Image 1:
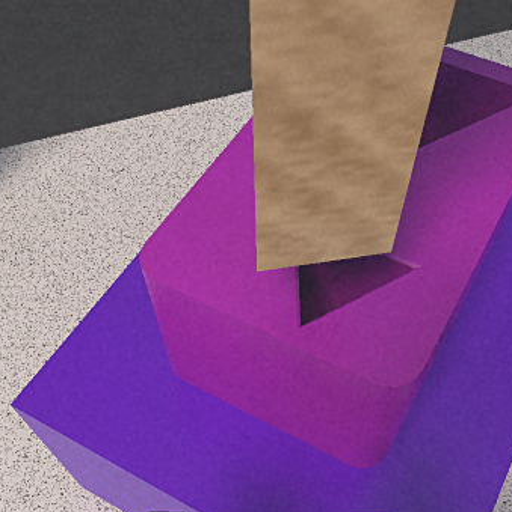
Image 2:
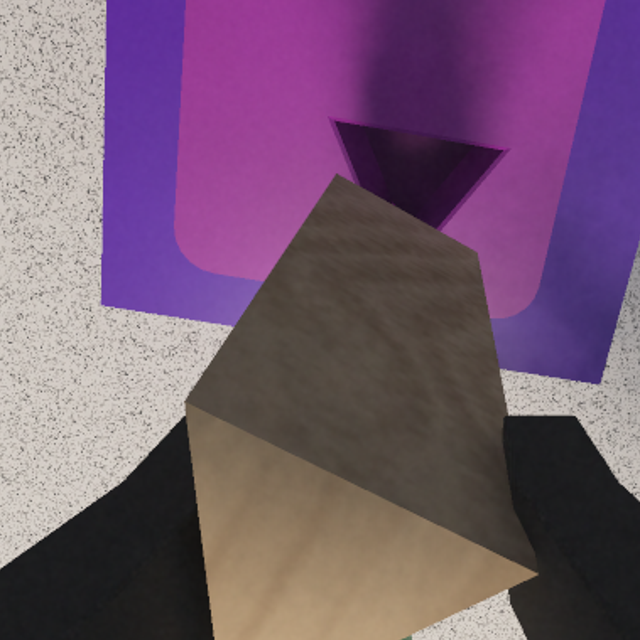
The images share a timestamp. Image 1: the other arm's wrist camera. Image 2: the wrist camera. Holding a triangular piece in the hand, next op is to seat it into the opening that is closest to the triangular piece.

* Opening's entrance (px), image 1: (337, 267)
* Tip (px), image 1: (316, 232)
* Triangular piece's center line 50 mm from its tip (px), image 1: (331, 63)
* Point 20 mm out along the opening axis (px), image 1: (343, 224)
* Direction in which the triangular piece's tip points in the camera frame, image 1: [-0.01, 0.51, 0.86]
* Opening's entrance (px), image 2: (411, 185)
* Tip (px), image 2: (385, 252)
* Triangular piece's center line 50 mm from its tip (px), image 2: (370, 325)
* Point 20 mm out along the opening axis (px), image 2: (408, 202)
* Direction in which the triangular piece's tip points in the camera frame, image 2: [0.00, -0.37, 0.93]
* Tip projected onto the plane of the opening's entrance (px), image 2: (391, 225)
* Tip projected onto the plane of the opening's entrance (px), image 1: (311, 288)

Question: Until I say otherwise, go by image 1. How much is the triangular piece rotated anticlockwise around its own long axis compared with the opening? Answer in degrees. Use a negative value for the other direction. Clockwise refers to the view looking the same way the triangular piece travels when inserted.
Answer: -19.9

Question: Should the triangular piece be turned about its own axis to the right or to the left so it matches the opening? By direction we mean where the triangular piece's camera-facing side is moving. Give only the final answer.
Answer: Right

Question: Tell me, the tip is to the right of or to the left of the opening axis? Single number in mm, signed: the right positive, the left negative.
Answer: -7.3

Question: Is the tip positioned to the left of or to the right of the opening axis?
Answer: Left

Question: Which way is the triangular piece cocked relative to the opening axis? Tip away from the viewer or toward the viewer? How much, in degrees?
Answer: Toward, 1.2°

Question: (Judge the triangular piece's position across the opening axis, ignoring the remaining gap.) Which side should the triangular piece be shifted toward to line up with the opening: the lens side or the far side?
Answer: the far side

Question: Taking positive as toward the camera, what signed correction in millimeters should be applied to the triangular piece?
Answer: -9.0 mm

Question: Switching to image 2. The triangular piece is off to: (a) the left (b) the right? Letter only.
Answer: a
